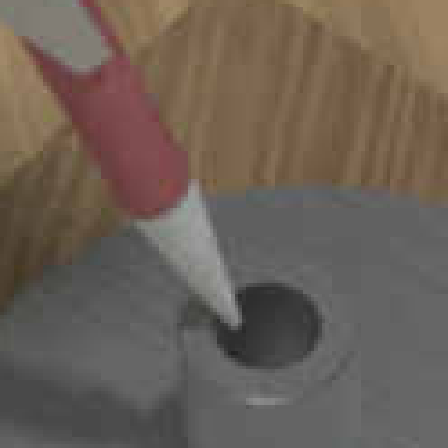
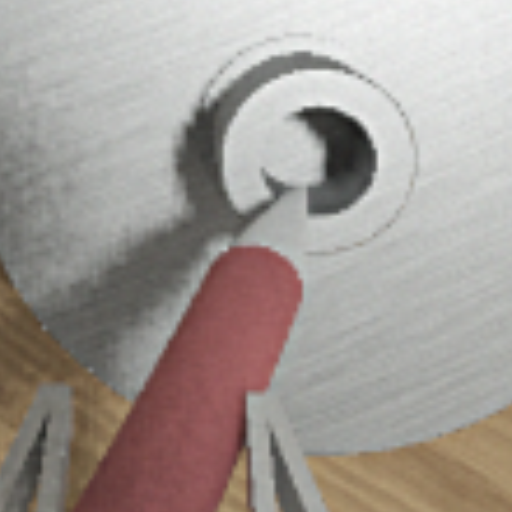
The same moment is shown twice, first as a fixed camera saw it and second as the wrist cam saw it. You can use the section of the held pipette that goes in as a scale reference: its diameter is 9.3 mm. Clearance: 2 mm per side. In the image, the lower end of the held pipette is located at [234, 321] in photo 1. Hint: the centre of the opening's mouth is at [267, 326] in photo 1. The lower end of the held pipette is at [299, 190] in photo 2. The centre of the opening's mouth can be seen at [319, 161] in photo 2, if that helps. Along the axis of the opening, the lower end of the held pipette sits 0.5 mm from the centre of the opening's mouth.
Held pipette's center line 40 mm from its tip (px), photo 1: [108, 104]
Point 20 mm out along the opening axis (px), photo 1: [262, 228]
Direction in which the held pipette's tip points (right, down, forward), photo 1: [0.35, 0.56, 0.75]
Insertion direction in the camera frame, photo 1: [0.03, 0.51, 0.86]
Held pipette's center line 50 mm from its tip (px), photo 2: [198, 405]
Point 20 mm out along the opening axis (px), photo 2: [336, 187]
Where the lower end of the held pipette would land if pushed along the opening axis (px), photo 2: [299, 189]
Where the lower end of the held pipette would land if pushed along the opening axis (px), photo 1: [234, 324]

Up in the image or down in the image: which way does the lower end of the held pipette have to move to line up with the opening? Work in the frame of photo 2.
Up

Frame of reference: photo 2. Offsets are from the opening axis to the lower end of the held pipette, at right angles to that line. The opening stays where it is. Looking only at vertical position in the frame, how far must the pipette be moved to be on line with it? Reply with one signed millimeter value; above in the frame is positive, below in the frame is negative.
+3 mm

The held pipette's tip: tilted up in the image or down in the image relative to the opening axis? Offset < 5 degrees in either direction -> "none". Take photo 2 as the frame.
Up

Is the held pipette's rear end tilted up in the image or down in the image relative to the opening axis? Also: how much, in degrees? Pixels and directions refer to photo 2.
Down, 14 degrees

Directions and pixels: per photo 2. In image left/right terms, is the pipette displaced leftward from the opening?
Yes

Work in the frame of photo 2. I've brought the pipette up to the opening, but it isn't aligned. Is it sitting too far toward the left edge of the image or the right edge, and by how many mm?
The left edge, 2 mm

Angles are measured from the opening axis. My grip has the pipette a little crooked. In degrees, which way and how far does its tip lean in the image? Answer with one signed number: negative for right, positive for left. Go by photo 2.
-14°
